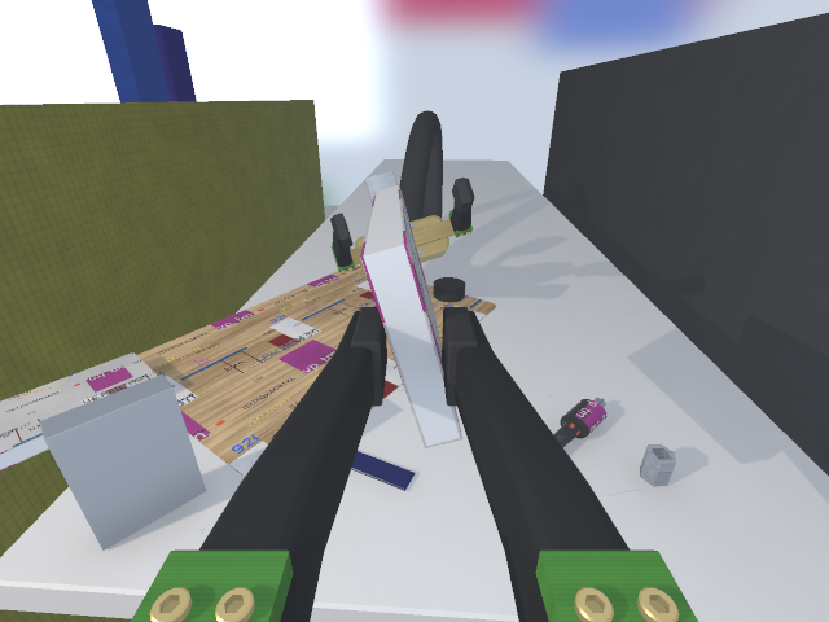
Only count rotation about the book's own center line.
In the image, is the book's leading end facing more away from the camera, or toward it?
Away
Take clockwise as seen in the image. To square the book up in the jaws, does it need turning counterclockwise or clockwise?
Clockwise
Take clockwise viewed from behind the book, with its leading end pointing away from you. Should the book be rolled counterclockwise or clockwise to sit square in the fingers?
Clockwise
